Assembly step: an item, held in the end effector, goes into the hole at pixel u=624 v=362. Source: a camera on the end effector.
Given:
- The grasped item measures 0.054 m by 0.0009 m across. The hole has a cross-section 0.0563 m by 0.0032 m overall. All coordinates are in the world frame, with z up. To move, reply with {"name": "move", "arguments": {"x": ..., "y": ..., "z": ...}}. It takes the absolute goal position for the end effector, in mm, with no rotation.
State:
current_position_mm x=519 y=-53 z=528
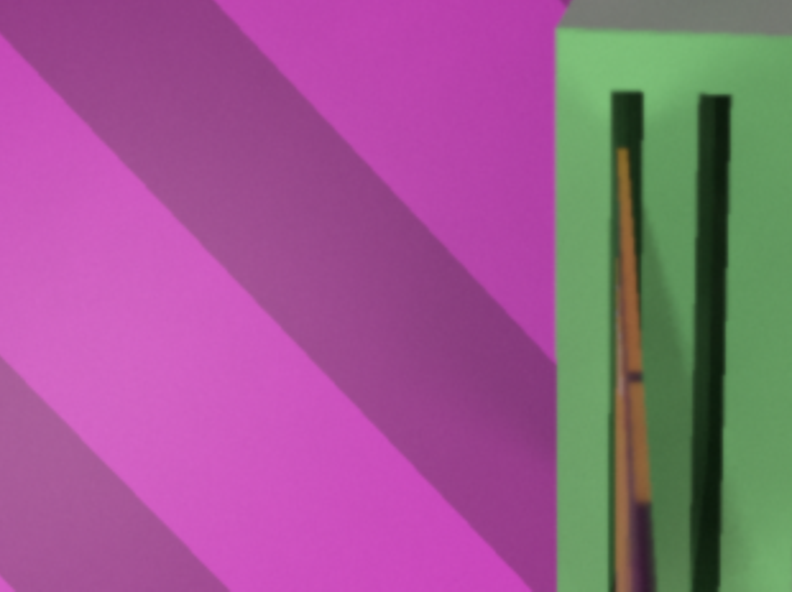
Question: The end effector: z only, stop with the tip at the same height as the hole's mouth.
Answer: {"name": "move", "arguments": {"x": 519, "y": -53, "z": 526}}
